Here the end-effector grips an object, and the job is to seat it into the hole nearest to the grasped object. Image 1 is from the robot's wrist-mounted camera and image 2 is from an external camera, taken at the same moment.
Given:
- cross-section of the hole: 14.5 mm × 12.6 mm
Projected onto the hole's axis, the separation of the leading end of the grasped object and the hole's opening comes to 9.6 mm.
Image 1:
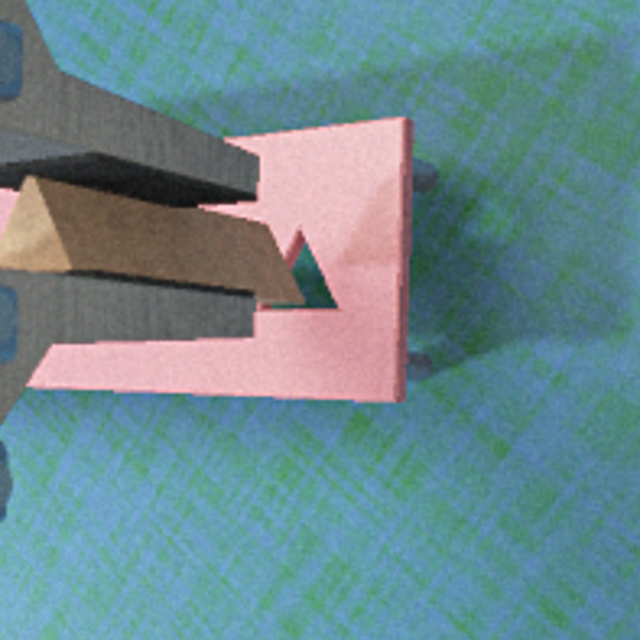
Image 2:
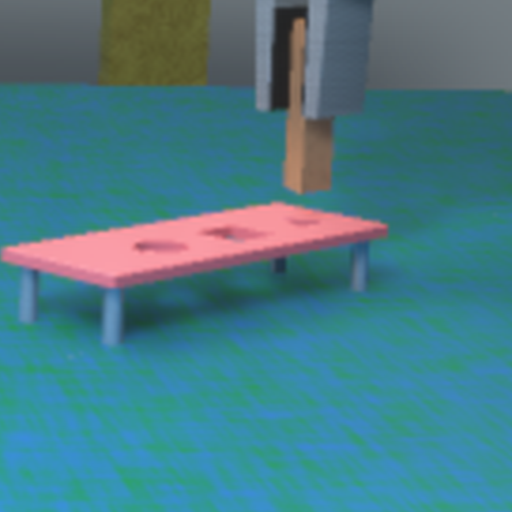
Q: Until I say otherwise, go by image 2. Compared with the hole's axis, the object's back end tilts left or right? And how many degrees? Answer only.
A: 0°
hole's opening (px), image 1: (298, 282)
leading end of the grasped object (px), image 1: (266, 277)
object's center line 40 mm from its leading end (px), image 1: (87, 249)
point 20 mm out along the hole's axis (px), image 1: (226, 271)
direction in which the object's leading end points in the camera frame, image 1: [0.57, -0.01, 0.82]
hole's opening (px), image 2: (303, 221)
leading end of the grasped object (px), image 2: (305, 189)
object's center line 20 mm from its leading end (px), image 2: (308, 122)
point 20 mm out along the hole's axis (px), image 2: (306, 154)
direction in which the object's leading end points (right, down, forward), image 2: [-0.04, 1.00, 0.08]
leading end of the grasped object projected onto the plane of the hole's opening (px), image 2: (303, 221)
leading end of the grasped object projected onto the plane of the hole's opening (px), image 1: (298, 282)
